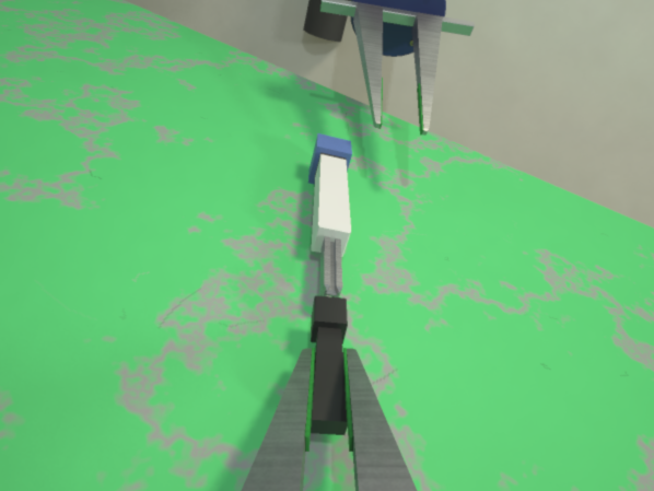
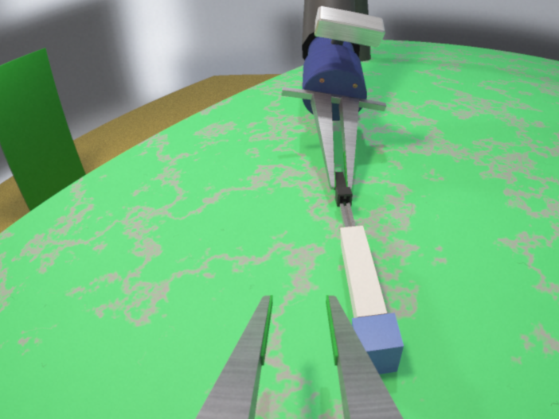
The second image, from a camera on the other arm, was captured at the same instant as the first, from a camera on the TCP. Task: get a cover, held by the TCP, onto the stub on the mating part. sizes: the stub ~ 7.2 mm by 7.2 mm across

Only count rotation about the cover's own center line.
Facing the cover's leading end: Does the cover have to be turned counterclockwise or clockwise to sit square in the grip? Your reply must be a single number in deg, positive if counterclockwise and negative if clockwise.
-8

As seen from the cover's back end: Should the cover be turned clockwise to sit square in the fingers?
No

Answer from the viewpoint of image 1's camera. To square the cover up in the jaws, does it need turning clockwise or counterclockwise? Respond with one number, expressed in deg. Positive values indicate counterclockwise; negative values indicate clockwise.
8
